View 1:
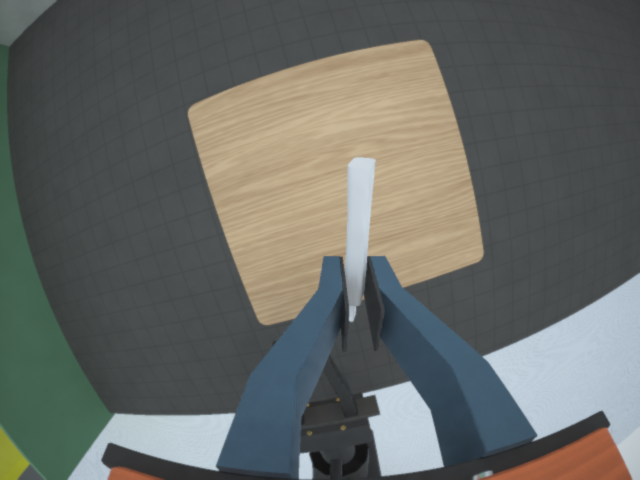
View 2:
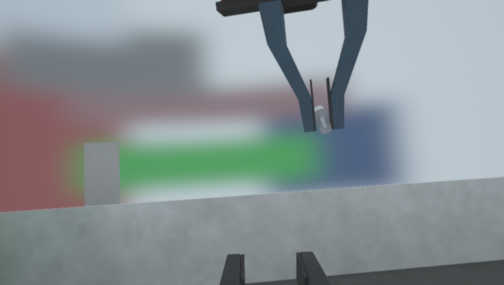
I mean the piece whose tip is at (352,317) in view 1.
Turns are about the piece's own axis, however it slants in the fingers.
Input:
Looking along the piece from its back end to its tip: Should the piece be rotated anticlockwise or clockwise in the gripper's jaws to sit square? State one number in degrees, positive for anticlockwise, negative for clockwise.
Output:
16

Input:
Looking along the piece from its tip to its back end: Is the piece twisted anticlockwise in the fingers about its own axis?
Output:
yes
